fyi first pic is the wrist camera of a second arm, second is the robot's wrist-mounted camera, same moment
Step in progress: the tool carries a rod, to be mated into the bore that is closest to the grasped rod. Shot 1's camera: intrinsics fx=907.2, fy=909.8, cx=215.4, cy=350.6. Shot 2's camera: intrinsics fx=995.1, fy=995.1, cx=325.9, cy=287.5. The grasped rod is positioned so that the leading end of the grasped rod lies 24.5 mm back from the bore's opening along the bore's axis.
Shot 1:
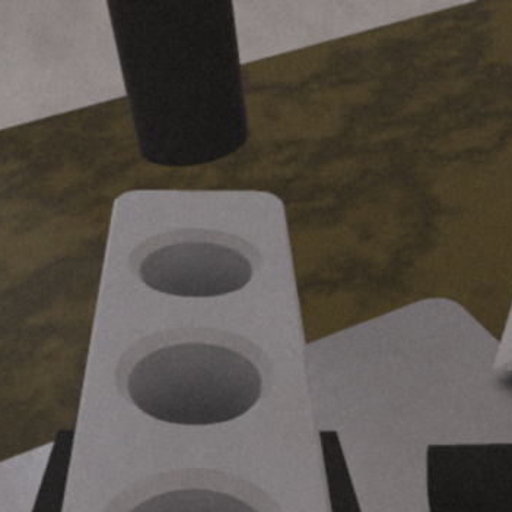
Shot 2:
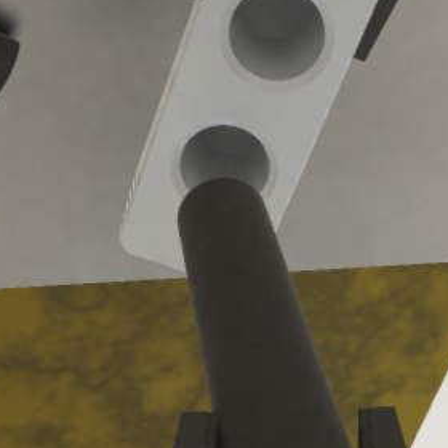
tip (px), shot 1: (193, 138)
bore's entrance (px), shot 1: (196, 260)
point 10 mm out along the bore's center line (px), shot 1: (196, 213)
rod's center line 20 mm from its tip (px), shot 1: (173, 24)
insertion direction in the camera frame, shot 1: [-0.02, 0.81, 0.59]
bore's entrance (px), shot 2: (224, 170)
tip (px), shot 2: (222, 218)
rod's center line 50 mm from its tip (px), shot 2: (257, 349)
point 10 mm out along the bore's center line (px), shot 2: (222, 188)
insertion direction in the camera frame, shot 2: [-0.05, -0.52, 0.85]
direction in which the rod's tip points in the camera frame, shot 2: [-0.21, -0.52, 0.83]
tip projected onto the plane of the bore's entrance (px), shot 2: (226, 170)
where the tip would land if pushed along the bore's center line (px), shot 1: (193, 261)
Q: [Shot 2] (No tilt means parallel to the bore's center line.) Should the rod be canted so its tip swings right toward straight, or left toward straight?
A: Right
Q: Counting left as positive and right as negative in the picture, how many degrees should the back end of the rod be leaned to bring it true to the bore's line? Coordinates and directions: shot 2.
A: 10°
